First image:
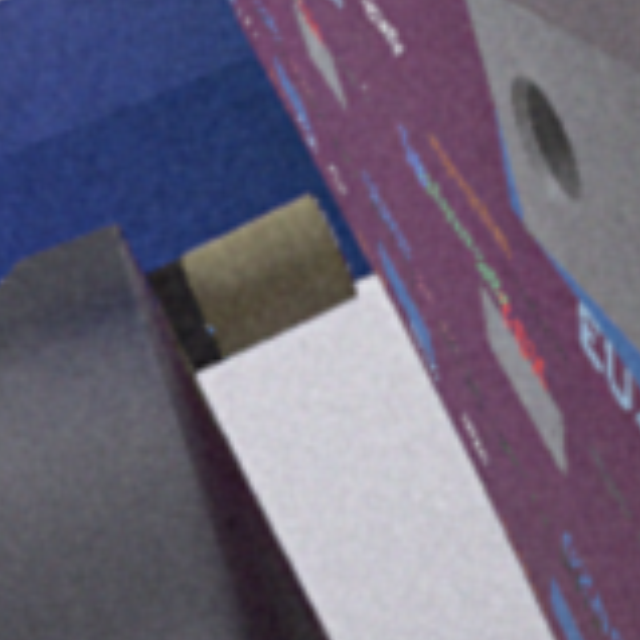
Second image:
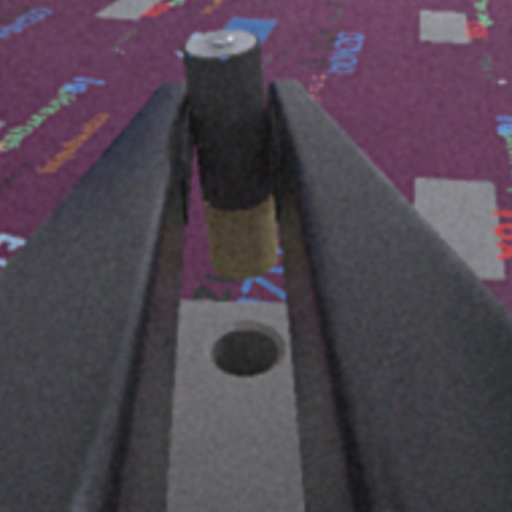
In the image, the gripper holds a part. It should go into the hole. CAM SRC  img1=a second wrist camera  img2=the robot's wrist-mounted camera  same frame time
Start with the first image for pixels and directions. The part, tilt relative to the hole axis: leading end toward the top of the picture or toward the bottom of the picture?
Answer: up

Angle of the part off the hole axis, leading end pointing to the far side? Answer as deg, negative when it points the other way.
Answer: -2
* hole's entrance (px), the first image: [545, 146]
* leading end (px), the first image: [336, 245]
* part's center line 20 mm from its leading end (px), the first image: [192, 314]
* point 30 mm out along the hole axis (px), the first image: [336, 236]
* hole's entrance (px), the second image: [244, 348]
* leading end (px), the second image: [244, 259]
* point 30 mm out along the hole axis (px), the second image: [244, 255]
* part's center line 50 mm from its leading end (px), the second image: [220, 43]
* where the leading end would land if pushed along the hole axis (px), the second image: [244, 354]
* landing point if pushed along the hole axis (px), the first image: [552, 151]

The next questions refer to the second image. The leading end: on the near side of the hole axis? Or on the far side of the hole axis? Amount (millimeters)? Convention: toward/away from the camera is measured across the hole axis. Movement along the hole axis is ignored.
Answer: near side, 2.1 mm

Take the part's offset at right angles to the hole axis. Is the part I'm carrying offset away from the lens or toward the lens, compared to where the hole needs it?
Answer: It's offset toward the lens.
